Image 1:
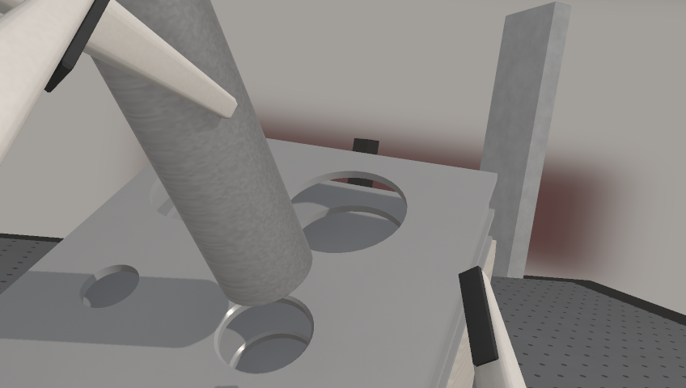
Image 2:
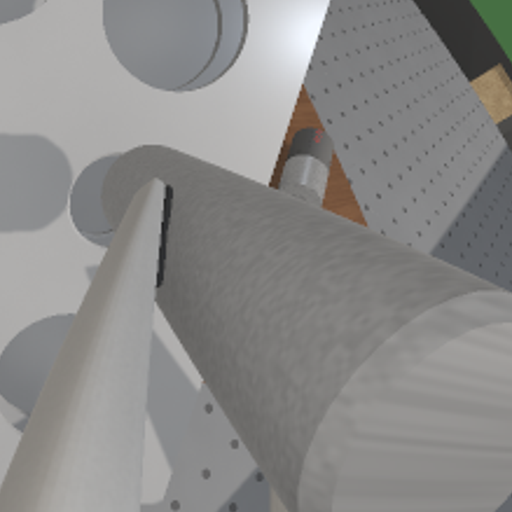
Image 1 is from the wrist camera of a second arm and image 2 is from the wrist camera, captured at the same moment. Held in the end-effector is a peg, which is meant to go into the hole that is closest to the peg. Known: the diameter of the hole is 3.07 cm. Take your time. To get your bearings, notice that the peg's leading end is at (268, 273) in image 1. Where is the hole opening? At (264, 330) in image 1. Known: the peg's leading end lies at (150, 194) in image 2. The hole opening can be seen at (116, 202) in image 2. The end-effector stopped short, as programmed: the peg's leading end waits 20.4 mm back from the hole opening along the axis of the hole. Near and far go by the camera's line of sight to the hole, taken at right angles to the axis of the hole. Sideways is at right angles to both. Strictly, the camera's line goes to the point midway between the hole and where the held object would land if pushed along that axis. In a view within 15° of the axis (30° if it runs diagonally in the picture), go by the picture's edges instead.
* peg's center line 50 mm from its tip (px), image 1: (205, 140)
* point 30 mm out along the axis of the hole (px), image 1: (245, 265)
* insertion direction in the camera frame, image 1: [0.10, 0.79, 0.61]
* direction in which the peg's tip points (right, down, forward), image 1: [0.25, 0.77, 0.58]
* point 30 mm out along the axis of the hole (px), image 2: (148, 220)
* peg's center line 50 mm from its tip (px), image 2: (197, 234)
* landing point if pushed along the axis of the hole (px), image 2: (128, 184)
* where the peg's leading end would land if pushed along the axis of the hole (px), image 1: (279, 317)
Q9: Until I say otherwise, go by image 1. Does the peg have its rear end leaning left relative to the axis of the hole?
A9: yes
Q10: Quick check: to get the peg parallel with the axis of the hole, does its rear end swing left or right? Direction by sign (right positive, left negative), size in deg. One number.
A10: 9
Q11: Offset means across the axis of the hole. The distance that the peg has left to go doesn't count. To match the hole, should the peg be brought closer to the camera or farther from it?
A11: Closer
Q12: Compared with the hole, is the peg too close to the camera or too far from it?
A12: Too far
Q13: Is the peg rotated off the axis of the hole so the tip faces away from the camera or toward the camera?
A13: toward
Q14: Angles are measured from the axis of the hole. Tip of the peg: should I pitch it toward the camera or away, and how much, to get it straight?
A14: Away, 3°
